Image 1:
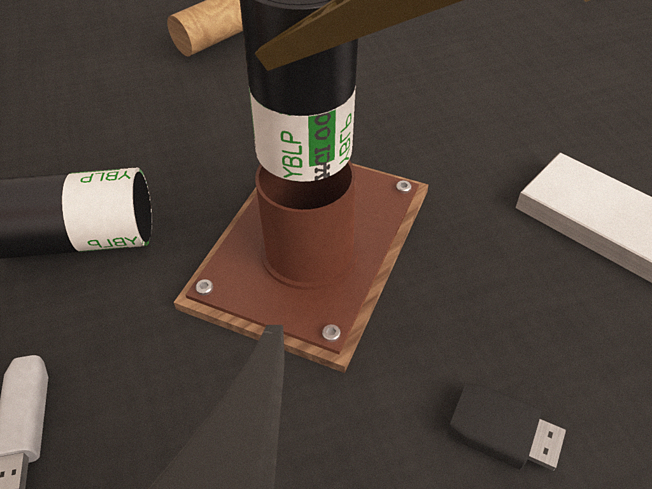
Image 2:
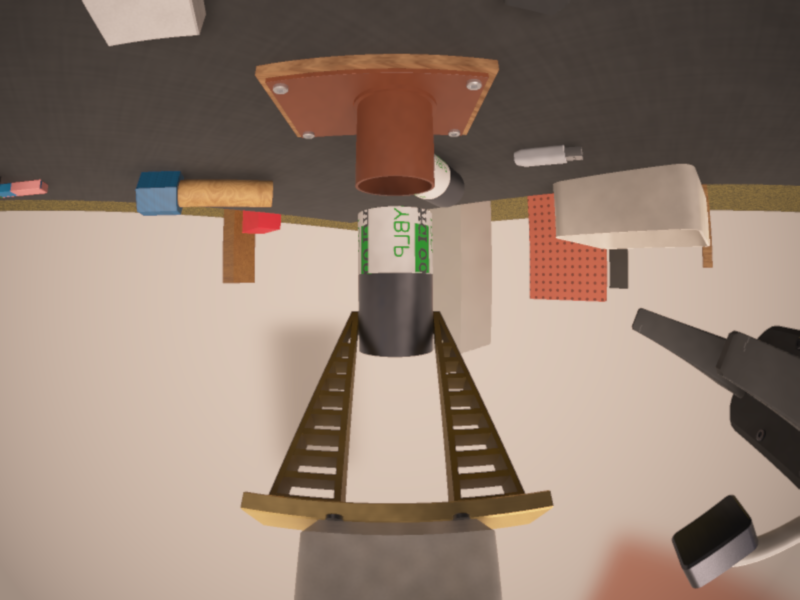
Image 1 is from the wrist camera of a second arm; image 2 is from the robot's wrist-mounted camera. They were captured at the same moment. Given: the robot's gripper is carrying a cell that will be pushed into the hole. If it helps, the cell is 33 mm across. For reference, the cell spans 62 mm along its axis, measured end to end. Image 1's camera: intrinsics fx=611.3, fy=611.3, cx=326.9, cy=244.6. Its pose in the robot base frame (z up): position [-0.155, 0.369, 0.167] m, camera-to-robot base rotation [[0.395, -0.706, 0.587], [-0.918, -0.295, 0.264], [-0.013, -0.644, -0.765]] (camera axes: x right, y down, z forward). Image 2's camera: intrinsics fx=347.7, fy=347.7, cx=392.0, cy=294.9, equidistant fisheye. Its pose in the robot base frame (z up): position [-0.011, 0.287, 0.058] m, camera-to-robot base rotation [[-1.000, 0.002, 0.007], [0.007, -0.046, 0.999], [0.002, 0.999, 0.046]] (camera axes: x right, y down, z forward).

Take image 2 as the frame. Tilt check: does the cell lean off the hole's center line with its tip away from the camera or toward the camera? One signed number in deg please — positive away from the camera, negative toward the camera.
2

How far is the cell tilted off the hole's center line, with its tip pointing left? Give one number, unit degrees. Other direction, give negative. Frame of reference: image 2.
0
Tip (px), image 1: (303, 148)
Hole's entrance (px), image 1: (305, 175)
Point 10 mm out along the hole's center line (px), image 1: (304, 154)
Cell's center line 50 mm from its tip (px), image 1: (300, 13)
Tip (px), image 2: (395, 214)
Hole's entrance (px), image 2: (395, 186)
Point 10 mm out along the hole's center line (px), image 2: (395, 208)
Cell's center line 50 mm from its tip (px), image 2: (395, 326)
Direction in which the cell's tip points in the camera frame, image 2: [-0.01, -1.00, -0.02]
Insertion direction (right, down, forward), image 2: [0.00, -1.00, -0.05]
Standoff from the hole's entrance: 12.9 mm
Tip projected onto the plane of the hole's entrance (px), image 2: (394, 186)
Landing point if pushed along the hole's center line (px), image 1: (305, 175)

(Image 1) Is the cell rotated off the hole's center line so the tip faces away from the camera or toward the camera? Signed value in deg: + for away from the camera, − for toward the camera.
1
